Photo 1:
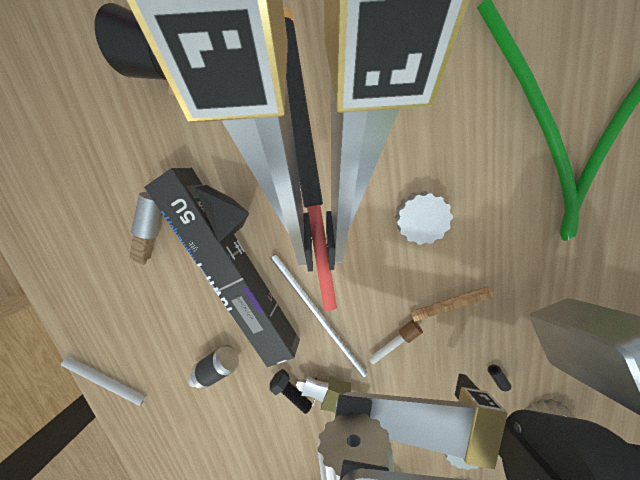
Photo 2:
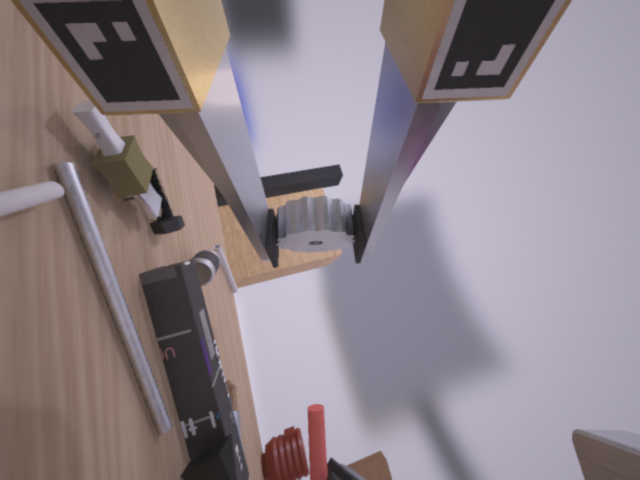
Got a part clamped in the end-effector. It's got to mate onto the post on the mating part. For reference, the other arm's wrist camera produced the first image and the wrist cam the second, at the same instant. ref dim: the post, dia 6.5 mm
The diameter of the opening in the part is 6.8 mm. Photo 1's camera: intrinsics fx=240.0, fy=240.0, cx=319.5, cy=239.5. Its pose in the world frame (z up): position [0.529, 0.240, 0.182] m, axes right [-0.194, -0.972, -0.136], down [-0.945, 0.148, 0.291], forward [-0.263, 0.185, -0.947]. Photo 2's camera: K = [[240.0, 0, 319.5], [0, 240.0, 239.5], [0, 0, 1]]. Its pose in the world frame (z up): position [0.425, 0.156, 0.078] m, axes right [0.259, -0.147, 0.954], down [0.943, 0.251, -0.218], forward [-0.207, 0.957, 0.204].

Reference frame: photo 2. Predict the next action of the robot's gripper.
Tilt the part's tail end 3° closer to the camera, pivoting on its leading end. Move the part 3.3 mm left and 1.0 mm farther from the camera. Then push it straight on.

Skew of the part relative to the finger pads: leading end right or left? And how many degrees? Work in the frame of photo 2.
0°
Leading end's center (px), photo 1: [353, 440]
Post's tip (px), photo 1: [330, 308]
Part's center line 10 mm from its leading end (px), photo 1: [355, 460]
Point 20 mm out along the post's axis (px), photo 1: [336, 348]
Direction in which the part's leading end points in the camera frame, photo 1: [-0.11, -0.99, -0.06]
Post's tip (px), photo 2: [315, 407]
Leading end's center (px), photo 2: [315, 243]
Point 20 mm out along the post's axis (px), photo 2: [313, 351]
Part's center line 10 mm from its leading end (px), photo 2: [314, 222]
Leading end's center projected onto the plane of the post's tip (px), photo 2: [324, 408]
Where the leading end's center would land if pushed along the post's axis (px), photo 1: [332, 310]

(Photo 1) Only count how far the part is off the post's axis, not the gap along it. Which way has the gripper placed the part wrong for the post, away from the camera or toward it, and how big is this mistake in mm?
Toward the camera, 3.3 mm.
